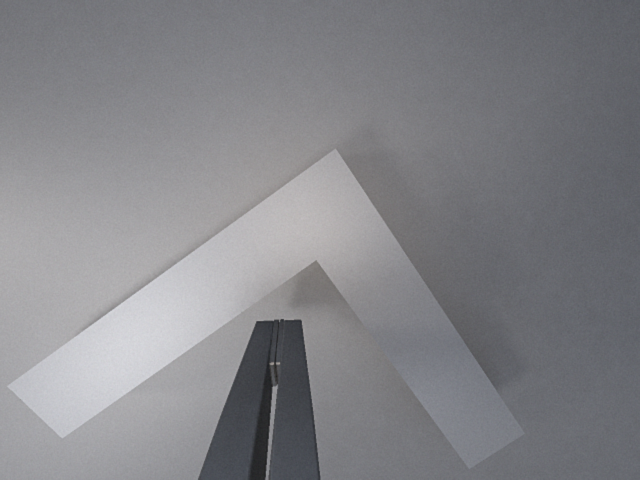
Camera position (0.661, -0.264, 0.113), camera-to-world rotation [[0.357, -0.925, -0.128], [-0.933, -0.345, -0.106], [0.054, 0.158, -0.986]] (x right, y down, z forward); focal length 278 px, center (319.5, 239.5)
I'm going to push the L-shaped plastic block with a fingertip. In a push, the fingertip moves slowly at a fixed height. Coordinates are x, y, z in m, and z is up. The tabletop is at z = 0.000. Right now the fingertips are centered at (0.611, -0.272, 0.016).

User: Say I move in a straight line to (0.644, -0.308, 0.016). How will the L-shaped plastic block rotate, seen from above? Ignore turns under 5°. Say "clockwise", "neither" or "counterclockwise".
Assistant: neither

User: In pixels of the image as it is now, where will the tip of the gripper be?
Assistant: (401, 281)

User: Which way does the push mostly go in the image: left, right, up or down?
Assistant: right

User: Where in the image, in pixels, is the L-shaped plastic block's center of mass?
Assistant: (299, 311)

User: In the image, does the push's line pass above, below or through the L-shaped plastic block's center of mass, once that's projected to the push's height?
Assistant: Through it

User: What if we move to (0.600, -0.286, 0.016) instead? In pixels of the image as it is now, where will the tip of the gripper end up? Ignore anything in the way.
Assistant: (303, 368)

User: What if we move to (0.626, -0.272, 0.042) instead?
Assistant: (290, 327)

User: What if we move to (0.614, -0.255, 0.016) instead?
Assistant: (237, 308)

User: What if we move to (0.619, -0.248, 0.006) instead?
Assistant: (230, 282)

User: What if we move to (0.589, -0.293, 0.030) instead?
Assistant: (312, 425)
